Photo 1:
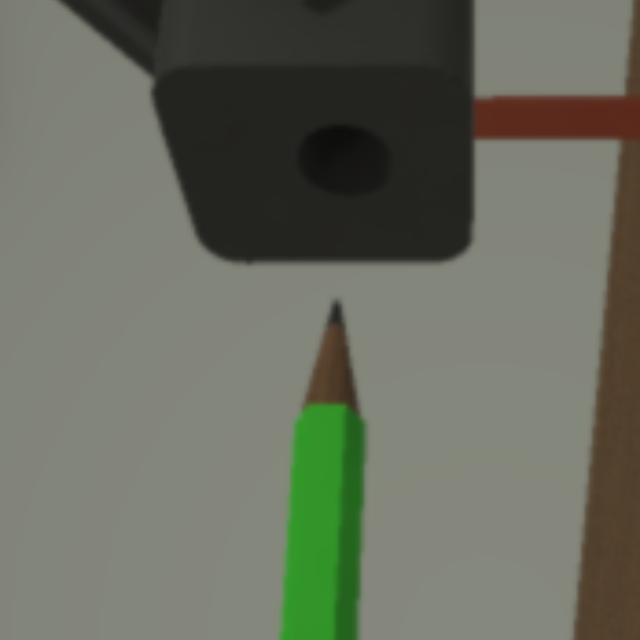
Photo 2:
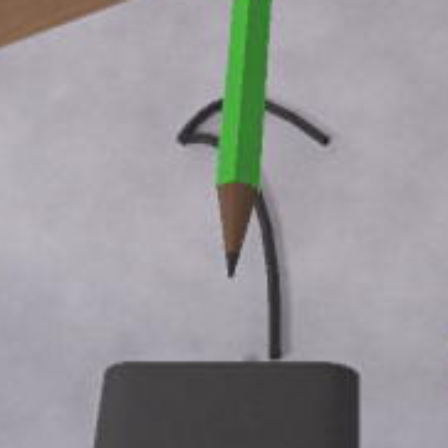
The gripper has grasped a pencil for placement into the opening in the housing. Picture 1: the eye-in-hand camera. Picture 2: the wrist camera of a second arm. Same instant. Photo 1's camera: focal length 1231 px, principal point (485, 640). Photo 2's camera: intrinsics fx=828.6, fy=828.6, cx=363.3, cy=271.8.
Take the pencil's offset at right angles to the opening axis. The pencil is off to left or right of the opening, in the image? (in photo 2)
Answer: Left
